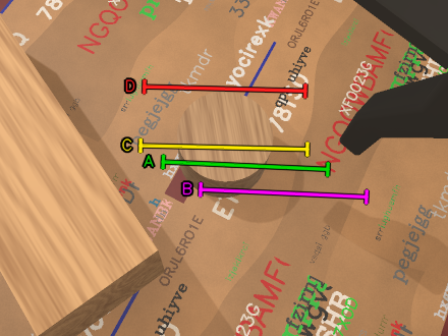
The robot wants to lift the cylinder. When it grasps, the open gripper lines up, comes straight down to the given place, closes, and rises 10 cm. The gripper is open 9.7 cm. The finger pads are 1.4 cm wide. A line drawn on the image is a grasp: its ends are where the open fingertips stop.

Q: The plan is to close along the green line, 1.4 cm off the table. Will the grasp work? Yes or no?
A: Yes
